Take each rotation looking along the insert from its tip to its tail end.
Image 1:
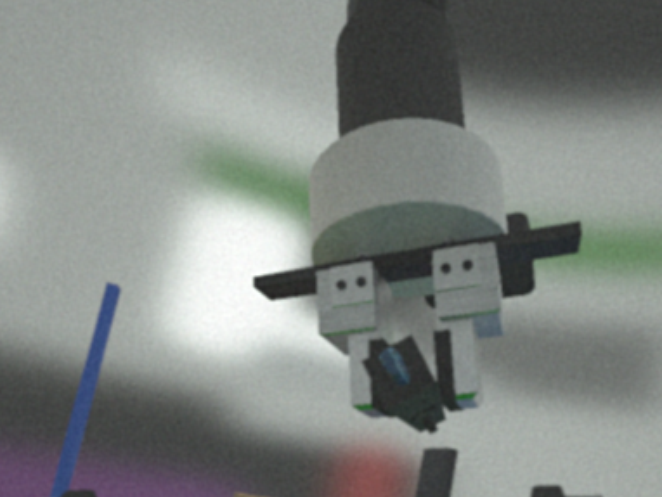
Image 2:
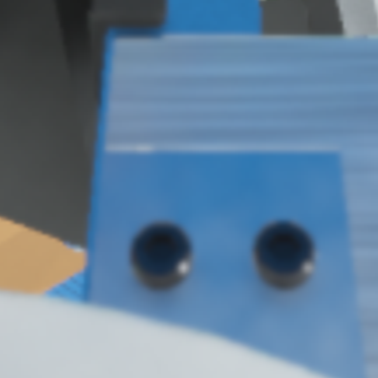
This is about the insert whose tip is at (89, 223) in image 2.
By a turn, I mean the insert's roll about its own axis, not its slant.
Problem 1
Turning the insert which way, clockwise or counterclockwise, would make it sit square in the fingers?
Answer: clockwise
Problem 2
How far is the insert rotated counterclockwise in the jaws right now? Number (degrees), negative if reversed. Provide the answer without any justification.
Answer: +23
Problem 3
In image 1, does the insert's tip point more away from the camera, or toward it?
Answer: toward
